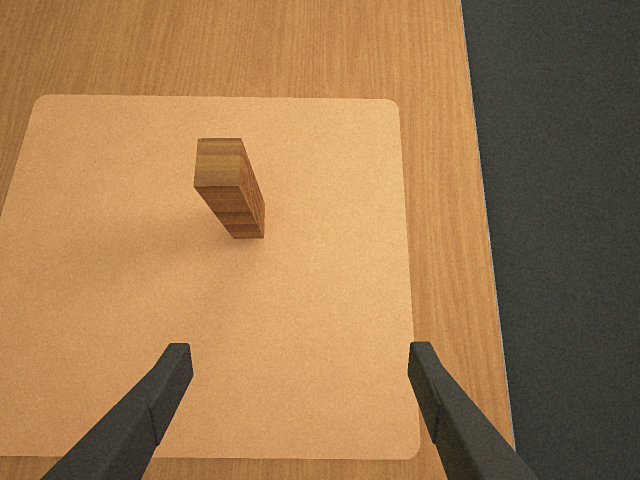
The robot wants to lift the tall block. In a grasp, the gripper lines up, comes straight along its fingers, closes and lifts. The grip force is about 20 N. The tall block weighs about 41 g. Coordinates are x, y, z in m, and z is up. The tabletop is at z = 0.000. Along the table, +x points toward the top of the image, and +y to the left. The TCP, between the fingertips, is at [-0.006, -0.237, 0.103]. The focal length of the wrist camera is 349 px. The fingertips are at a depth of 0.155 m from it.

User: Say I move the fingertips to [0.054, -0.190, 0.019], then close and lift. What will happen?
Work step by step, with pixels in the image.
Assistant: Open fingertips: [175, 268] and [308, 268]
Their height above the table: 0.019 m
Way in: clear.
Between the pads: nothing. They close 0.027 m to the side of it.
Answer: The fingers miss it, and close on air.

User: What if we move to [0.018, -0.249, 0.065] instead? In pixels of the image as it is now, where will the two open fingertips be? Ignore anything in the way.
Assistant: [241, 312] and [410, 312]

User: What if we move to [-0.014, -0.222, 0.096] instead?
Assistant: [162, 377] and [373, 376]

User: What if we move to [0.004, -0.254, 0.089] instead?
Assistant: [238, 337] and [434, 336]

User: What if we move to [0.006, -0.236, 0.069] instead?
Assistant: [213, 334] and [388, 333]
